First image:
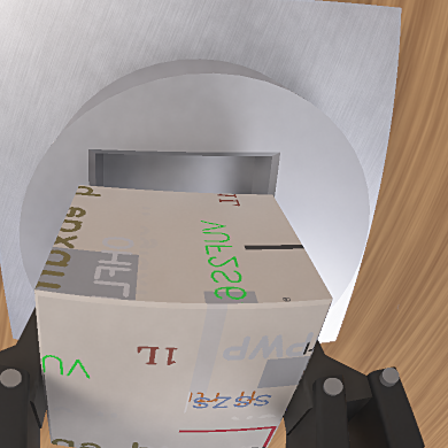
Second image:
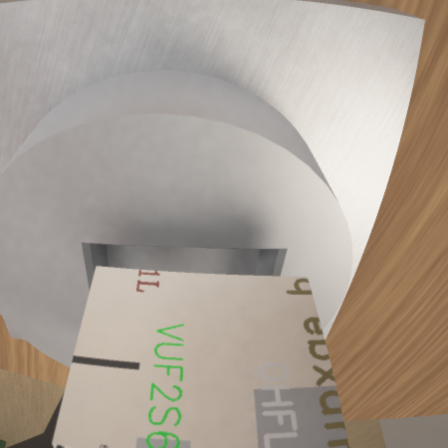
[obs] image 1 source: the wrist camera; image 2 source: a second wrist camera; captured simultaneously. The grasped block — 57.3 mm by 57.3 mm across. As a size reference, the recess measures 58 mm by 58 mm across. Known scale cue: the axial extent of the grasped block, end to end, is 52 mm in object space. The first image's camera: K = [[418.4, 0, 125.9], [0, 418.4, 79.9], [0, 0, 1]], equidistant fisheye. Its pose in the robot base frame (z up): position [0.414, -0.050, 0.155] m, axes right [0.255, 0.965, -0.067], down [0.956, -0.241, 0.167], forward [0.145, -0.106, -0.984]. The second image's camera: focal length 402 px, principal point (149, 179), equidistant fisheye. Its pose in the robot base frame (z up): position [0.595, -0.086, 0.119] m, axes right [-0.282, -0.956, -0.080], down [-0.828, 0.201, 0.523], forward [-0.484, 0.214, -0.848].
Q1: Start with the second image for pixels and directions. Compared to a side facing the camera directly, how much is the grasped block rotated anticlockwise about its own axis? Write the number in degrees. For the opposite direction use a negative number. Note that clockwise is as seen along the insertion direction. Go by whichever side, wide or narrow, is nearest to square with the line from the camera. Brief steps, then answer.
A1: Across its leading end, its midline runs from (105, 328) to (279, 336)
Square to the camera, that would run from (106, 333) to (281, 331)
So it's rolled about 5° clockwise
=> -5
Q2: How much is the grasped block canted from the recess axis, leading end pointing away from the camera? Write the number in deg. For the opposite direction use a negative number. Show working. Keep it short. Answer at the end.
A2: If it were straight, the grasped block would be seen about 54° from end-on
It's seen about 54° from end-on
Its tail end leans 54 - 54 = 0°
=> 0
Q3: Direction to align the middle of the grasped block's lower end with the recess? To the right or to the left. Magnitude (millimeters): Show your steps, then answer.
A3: Leading end at (193, 335), recess at (181, 313)
Gap along the axis ≈ 13.0 mm
Pushed straight in, it lands at (193, 304)
Its miss has a component of 12.5 px to the right
Scale that way ≈ 2.94 px/mm
Offset = 12.5 / 2.94 = 4.3 mm
=> Left, 4.3 mm
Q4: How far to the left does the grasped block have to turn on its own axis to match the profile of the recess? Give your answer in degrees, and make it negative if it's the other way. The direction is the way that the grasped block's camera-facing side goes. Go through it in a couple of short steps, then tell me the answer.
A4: Across its leading end, its midline runs from (105, 328) to (279, 336)
Matched to the recess, that would run from (105, 330) to (280, 334)
So it's rolled about 2° to the right
=> 2
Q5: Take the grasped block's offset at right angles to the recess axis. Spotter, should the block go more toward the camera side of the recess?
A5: No
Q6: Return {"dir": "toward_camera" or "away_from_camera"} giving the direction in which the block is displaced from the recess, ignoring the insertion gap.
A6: {"dir": "toward_camera"}
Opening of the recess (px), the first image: (180, 236)
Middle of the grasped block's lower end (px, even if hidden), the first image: (168, 270)
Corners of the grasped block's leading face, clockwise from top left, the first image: (82, 186), (269, 195), (238, 332), (81, 325)
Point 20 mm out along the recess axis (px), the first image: (183, 270)
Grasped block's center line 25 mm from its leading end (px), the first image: (170, 321)
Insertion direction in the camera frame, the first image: [0.07, -0.17, 0.98]
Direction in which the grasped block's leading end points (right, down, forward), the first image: [0.07, -0.17, 0.98]
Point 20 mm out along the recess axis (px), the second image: (179, 361)
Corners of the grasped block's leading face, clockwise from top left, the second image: (99, 266), (303, 276), (260, 379), (109, 372)
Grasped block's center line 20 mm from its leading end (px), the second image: (193, 390)
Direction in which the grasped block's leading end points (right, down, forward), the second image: [0.08, -0.52, 0.85]
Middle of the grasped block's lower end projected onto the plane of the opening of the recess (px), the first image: (167, 248)
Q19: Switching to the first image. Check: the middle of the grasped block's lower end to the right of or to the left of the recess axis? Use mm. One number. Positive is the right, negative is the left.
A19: -4.6
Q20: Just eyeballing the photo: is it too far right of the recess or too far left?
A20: It's too far left.
